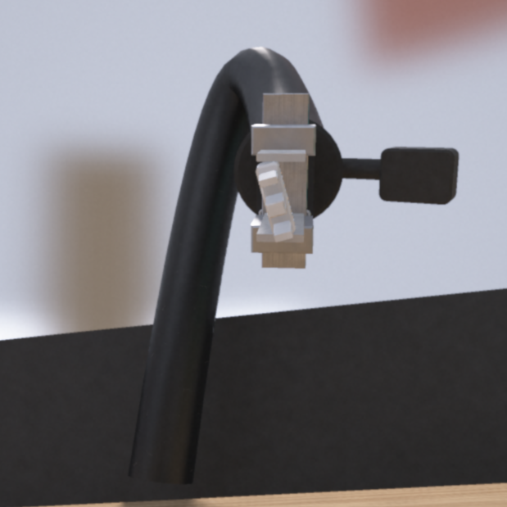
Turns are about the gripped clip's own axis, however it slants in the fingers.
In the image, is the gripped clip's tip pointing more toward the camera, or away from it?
toward

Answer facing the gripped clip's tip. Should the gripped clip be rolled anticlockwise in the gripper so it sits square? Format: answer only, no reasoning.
no

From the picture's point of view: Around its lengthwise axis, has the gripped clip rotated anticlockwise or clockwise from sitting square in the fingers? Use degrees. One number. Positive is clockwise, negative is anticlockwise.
-15

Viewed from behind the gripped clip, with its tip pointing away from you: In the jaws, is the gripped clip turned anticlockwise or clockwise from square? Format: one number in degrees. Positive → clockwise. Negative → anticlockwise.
15

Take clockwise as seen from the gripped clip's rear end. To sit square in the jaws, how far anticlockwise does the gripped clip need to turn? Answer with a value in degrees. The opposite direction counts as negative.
15
